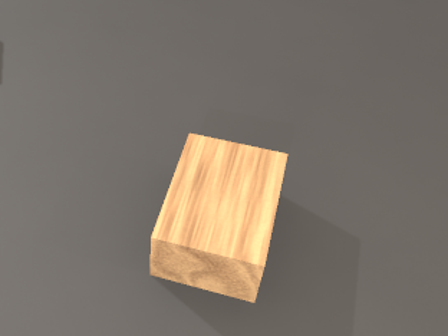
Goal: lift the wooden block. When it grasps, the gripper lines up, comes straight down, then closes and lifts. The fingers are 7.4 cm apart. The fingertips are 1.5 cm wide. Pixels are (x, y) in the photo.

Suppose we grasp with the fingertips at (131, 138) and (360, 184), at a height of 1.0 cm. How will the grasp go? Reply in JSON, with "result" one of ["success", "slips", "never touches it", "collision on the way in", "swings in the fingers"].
{"result": "success"}
